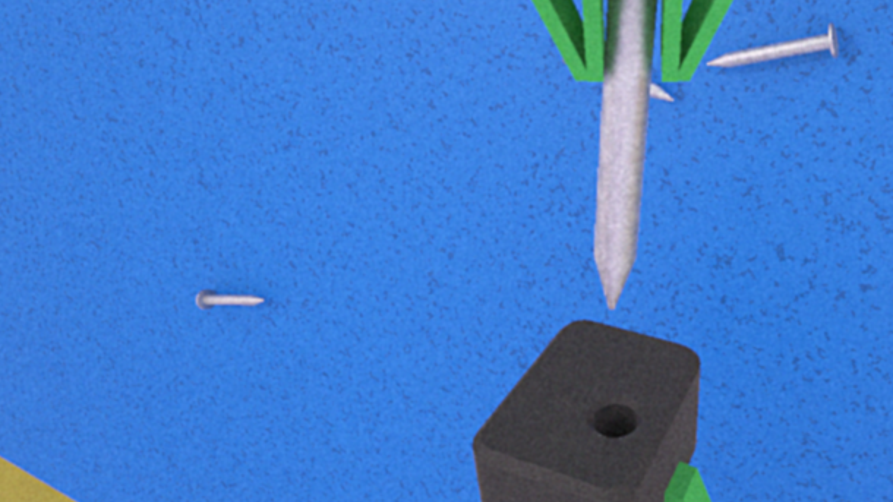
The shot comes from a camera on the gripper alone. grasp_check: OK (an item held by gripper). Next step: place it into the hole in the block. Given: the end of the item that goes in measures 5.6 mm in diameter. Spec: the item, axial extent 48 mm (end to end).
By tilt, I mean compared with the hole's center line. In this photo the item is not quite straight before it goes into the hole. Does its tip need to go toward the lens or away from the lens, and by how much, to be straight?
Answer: Away from the lens, 3°

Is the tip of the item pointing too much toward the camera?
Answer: Yes

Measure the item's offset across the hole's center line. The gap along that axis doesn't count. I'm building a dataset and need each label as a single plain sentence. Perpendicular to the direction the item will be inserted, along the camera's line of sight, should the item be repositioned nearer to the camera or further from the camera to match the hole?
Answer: It should be repositioned further from the camera.

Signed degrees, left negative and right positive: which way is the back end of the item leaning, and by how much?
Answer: +4°

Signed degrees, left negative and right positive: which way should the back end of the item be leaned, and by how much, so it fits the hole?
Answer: -4°
